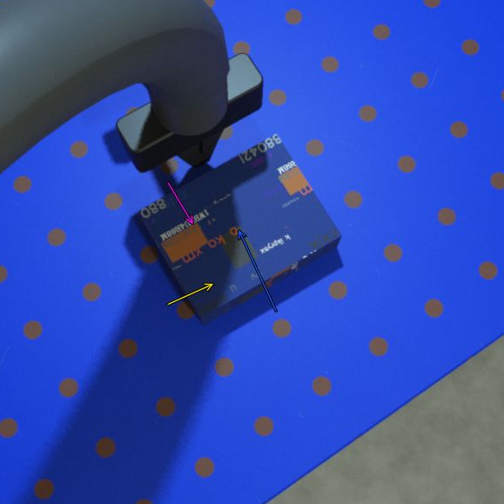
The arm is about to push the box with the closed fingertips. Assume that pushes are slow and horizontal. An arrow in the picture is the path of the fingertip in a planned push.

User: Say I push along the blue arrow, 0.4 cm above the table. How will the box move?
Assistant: It slides along with almost no turn.
